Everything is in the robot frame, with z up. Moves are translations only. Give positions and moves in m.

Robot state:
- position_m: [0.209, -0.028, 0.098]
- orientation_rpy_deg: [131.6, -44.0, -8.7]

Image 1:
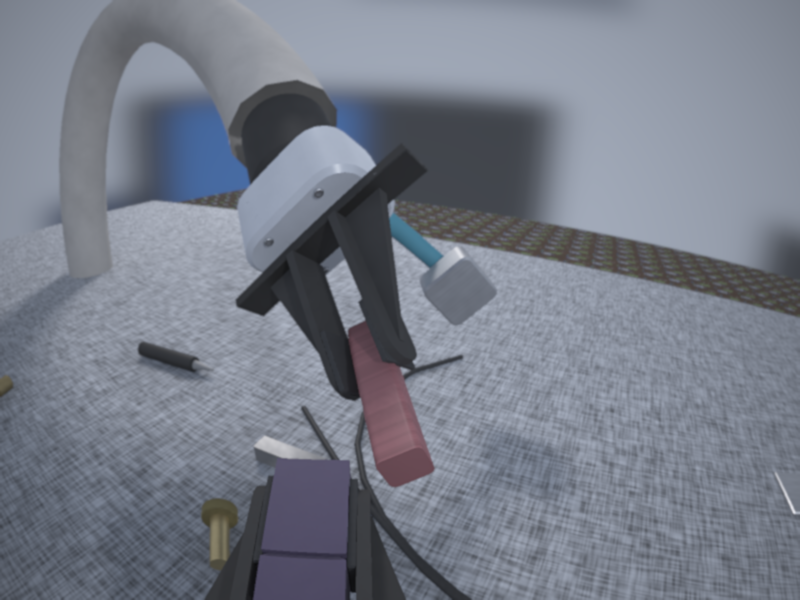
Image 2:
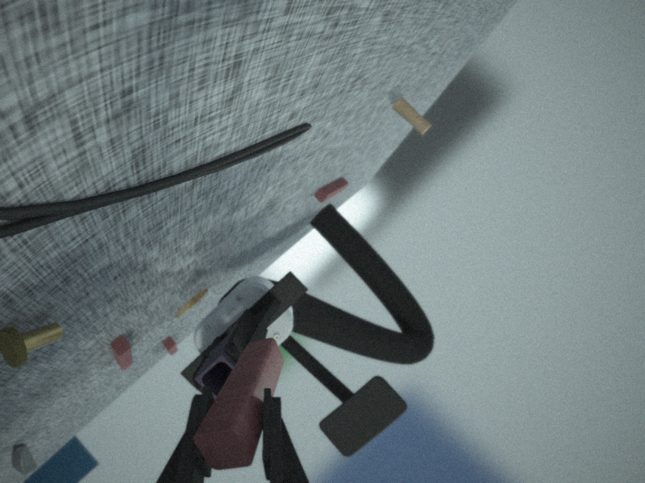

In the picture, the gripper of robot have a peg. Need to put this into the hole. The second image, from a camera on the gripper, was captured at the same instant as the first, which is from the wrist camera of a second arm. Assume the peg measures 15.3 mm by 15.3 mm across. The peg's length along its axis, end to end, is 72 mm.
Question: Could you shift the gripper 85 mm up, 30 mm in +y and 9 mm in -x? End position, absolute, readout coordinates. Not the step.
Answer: [0.200, 0.002, 0.183]
